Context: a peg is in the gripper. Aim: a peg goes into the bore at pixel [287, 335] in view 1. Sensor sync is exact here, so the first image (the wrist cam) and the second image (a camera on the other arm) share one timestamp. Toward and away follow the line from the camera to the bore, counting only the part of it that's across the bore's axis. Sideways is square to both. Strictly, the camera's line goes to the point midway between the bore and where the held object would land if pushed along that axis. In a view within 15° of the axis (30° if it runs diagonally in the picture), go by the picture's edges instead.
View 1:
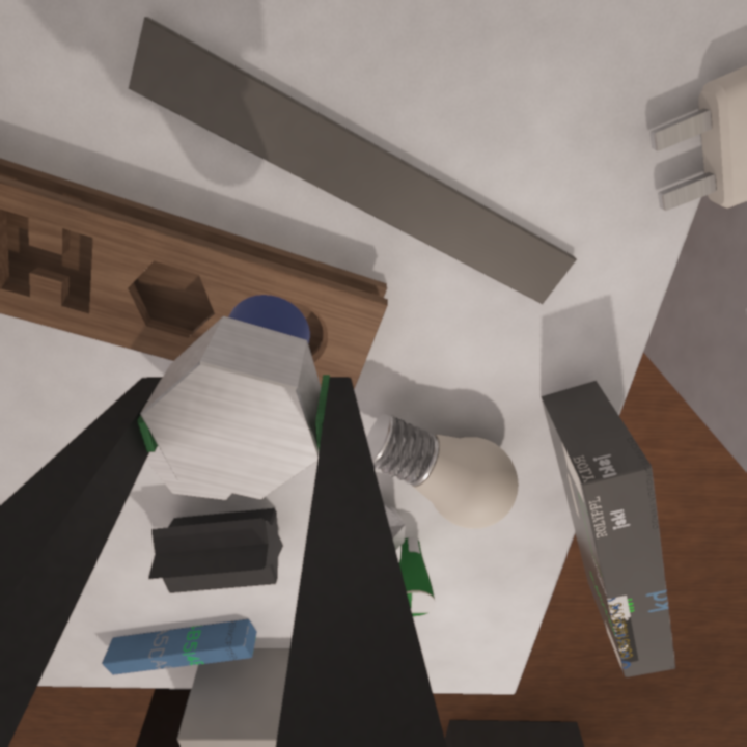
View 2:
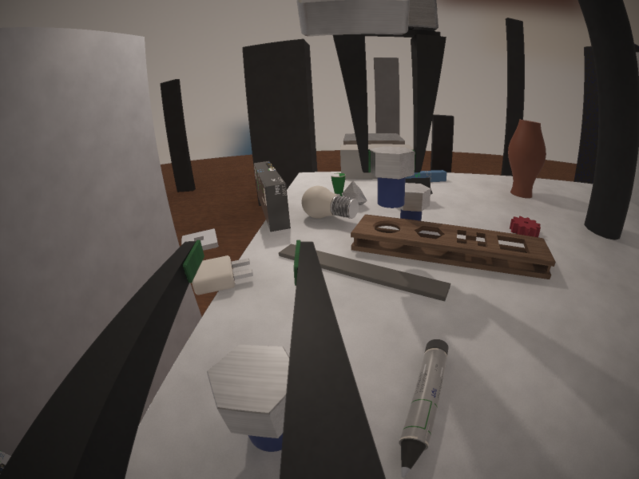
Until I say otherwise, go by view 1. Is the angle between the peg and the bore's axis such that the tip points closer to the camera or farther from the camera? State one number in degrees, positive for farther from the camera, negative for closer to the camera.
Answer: 0.4

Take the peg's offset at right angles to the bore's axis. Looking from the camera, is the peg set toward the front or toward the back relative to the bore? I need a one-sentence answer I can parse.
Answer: It is set toward the front.

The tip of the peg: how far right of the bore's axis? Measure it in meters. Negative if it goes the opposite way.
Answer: -0.0067
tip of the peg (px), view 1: [268, 332]
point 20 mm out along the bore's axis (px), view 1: [280, 362]
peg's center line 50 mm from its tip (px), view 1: [234, 433]
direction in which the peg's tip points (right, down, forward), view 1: [-0.01, -0.55, 0.84]
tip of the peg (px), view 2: [390, 203]
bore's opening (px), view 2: [387, 226]
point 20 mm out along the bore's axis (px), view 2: [388, 208]
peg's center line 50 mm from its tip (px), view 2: [391, 151]
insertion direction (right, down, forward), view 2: [0.06, 0.89, 0.45]
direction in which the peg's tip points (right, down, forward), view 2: [0.07, 0.89, 0.45]
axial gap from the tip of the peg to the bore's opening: 0.0333 m
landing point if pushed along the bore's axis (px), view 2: [389, 234]
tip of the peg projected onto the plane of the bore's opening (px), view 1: [283, 289]
